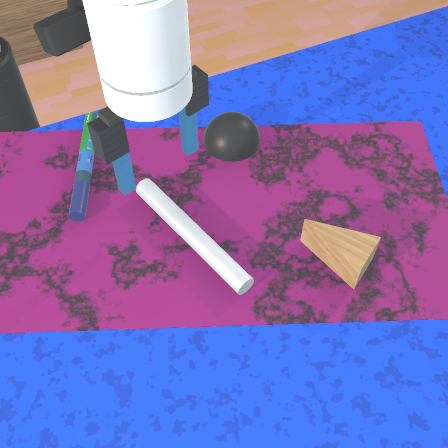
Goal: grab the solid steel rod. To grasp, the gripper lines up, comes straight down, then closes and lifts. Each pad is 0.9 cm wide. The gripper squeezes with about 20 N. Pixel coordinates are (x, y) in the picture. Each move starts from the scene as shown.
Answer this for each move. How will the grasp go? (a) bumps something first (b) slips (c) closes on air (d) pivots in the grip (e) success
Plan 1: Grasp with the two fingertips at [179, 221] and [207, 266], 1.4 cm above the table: a
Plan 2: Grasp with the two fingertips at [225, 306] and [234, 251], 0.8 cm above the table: d
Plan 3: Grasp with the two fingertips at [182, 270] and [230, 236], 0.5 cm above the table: e
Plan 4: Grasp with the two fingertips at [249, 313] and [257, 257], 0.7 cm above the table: b
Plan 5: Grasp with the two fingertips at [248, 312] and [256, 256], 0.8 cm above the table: b
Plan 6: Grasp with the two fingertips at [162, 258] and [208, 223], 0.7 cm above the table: e
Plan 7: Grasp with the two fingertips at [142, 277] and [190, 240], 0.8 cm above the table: a
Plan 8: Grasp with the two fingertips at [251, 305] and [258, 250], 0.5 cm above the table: b
